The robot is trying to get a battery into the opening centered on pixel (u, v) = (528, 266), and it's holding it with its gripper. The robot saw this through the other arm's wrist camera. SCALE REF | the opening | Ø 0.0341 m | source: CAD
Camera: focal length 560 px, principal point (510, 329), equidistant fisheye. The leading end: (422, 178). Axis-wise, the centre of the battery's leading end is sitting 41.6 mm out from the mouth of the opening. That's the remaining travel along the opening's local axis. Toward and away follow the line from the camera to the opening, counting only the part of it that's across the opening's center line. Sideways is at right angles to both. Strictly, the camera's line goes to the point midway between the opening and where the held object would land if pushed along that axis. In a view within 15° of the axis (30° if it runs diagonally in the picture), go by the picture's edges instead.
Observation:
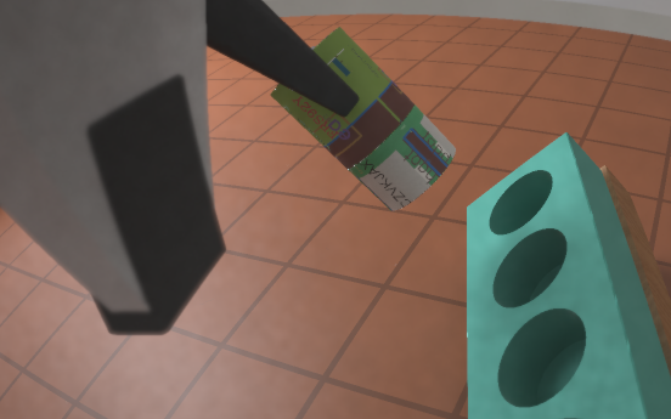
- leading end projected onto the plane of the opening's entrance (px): (497, 242)
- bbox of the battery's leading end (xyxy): [389, 147, 456, 211]
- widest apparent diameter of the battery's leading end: 90 px
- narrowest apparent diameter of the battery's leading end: 23 px
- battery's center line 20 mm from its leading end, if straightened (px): (381, 144)
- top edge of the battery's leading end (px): (454, 147)
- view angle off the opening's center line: 57°

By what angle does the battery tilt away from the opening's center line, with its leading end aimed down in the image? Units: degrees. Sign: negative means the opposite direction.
5

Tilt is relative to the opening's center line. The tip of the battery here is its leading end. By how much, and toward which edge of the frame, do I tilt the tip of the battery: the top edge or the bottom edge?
5° toward the top edge
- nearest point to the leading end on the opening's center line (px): (445, 195)

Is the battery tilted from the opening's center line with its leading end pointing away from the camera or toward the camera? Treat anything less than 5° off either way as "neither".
neither

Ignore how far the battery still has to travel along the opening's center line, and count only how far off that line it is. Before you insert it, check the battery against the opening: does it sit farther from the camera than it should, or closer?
Farther
